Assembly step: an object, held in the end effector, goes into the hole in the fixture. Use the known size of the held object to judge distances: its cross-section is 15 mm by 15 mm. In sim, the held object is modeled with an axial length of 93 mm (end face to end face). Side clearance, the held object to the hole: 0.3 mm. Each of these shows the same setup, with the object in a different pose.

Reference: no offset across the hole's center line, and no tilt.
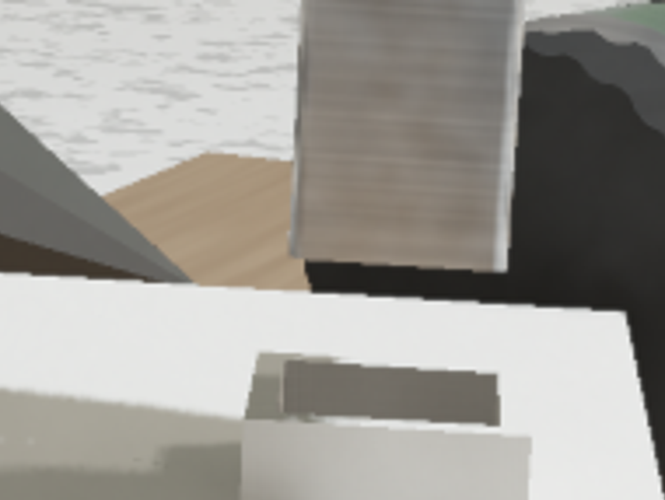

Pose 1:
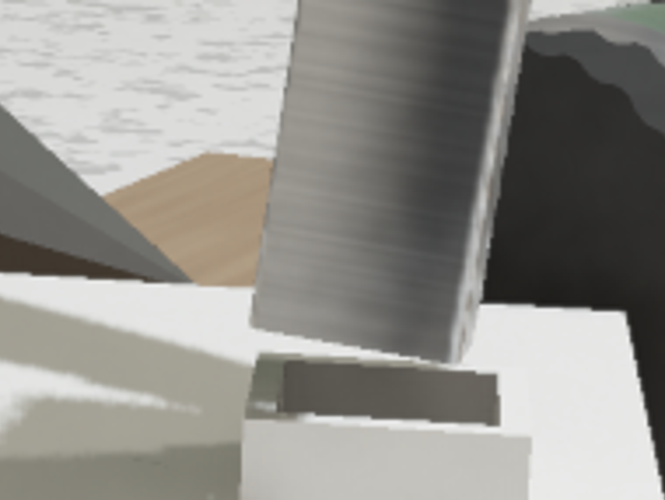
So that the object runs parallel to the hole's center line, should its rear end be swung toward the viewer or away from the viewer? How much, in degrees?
Toward, 5.8 degrees
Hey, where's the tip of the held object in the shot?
(363, 334)
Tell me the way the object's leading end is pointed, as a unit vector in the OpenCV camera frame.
[-0.17, 0.95, 0.26]

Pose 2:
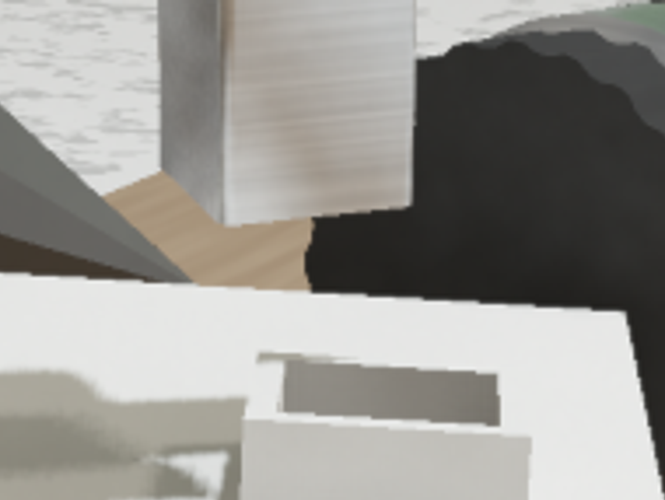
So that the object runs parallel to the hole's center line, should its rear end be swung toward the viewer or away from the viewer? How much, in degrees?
Away, 7.8 degrees
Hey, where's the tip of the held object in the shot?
(284, 184)
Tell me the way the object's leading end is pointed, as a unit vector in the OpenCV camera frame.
[-0.03, 0.87, 0.48]

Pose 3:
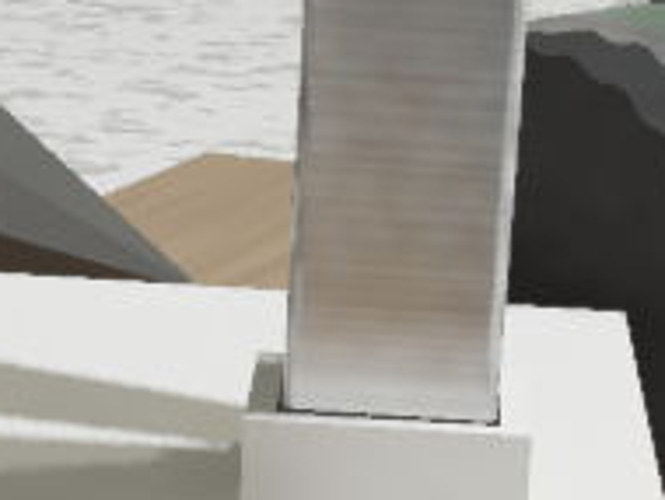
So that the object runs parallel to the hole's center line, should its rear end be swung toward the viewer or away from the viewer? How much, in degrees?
Toward, 0.2 degrees
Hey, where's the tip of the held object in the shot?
(391, 389)
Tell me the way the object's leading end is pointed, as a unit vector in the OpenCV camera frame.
[-0.07, 0.93, 0.36]
